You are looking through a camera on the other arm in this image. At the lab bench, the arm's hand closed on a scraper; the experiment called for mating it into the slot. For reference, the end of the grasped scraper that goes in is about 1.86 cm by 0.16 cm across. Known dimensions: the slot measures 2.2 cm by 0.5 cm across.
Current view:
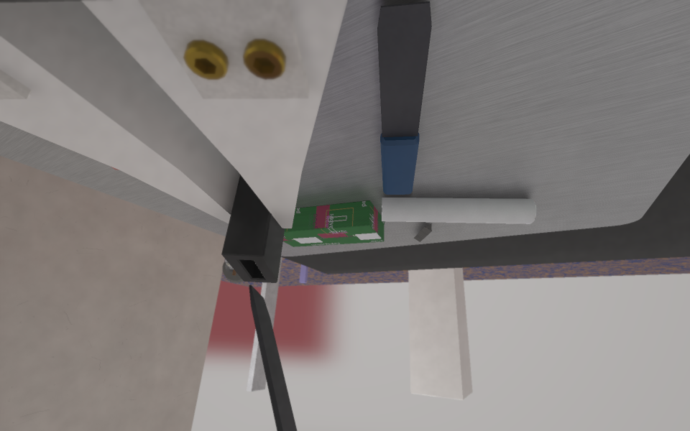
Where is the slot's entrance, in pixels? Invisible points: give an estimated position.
[252, 270]
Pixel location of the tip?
[256, 292]
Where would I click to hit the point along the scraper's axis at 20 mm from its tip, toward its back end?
[268, 345]
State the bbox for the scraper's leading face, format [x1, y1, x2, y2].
[248, 284, 263, 298]
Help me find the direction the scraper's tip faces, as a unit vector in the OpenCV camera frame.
[-0.35, -0.79, 0.51]
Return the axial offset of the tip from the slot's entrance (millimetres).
7.2
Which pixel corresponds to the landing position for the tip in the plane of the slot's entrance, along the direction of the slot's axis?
[259, 273]
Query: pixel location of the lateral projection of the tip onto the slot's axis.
[248, 289]
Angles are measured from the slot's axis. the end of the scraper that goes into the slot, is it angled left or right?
left
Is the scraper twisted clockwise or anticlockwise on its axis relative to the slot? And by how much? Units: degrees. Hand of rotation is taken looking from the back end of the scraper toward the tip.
5.6° anticlockwise
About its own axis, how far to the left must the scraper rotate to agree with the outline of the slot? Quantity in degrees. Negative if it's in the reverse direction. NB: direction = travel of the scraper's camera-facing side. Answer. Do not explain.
-5.6
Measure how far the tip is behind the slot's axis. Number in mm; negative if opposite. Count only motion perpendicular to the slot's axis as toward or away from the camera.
+2.4
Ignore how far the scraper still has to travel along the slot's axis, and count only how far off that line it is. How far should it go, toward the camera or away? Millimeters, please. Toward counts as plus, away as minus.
+2.4 mm
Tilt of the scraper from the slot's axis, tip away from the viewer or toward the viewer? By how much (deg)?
10.9° away
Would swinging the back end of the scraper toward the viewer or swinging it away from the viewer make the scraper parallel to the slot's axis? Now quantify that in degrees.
10.9° away
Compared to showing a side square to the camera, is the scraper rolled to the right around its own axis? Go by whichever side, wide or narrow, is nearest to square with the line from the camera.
No
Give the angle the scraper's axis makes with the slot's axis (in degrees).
22.7
